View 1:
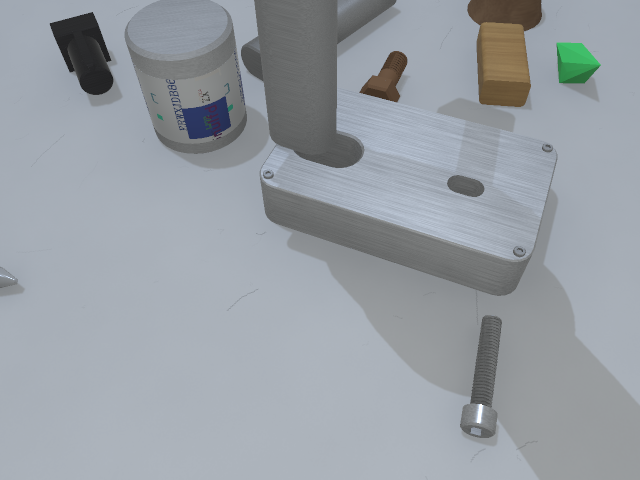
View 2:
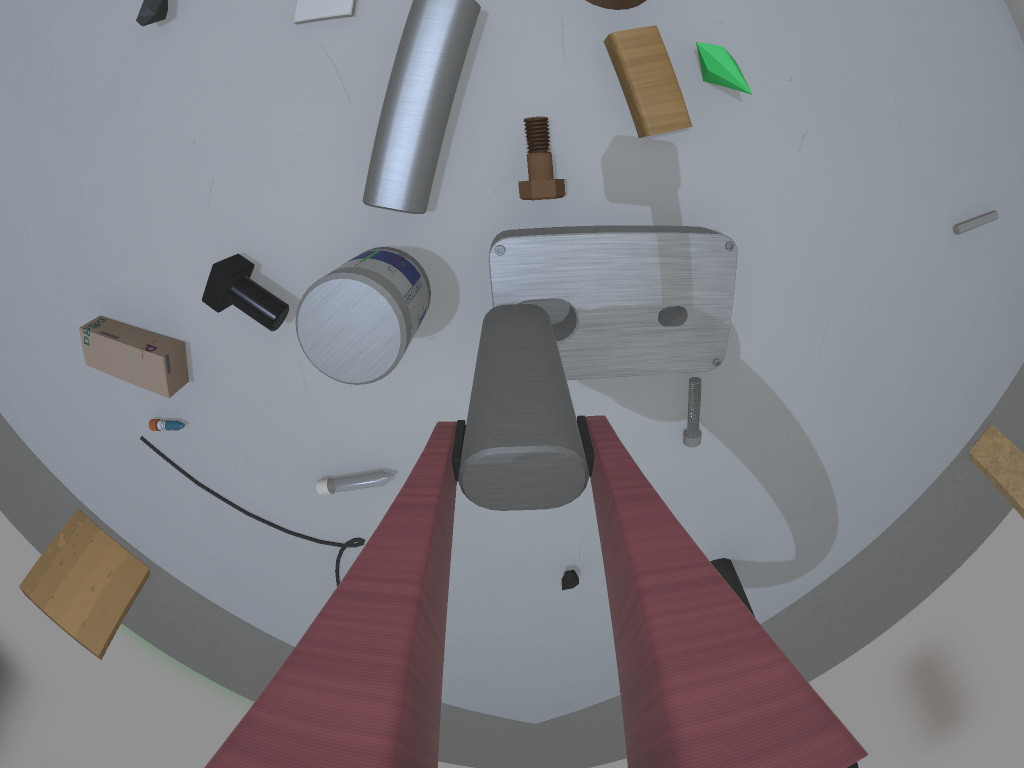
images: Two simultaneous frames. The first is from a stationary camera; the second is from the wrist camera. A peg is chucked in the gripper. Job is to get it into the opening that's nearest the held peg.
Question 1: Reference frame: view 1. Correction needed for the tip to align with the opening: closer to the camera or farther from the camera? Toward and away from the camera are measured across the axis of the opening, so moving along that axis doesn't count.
Closer
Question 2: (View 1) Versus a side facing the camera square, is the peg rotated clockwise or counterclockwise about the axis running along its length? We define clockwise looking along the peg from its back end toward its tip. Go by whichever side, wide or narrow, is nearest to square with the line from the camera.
Clockwise
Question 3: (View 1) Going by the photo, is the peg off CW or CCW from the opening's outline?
It's off 2° CW.
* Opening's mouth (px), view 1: x=327, y=146
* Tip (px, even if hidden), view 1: x=303, y=136
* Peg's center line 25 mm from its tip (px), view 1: x=300, y=93
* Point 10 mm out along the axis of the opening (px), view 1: x=327, y=130
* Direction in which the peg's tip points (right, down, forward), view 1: [0.02, 0.60, 0.80]
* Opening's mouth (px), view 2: x=543, y=322
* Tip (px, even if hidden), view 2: x=516, y=324
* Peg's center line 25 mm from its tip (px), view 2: x=517, y=345
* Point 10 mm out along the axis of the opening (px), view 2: x=544, y=330
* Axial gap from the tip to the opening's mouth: 1.3 mm
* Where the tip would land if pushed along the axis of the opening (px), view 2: x=516, y=323
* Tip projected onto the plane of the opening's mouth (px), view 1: x=303, y=139
